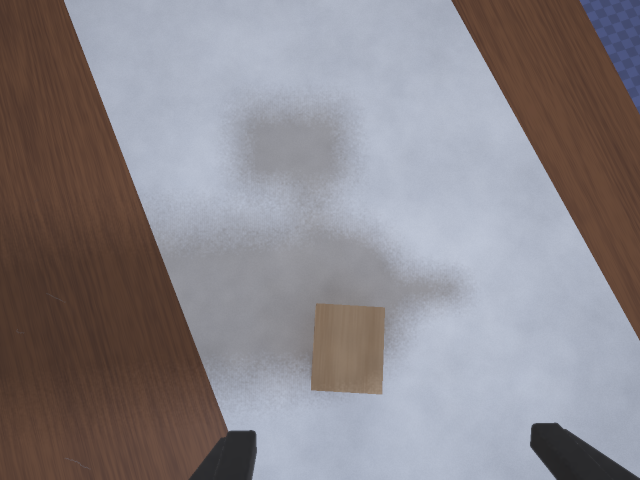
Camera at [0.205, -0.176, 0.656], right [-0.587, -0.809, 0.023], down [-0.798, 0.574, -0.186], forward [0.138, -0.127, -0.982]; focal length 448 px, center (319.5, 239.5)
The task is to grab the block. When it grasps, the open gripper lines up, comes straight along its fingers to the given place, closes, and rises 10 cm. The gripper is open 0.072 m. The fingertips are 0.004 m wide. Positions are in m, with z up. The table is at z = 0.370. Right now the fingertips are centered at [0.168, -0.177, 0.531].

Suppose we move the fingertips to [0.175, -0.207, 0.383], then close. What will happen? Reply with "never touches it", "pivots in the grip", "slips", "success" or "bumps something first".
bumps something first
